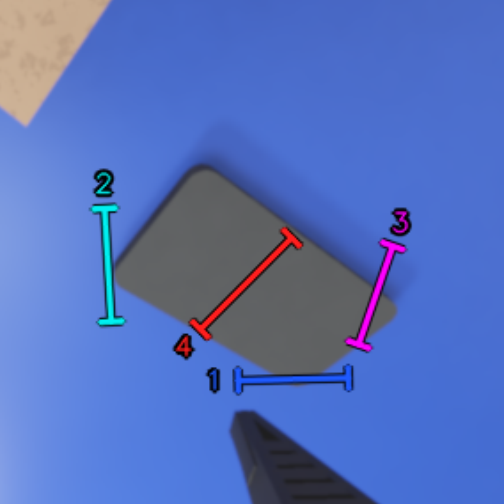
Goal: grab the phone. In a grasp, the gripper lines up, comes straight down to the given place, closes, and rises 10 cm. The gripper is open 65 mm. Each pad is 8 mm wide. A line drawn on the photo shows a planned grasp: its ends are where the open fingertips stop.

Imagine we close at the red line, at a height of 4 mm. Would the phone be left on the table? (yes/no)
yes
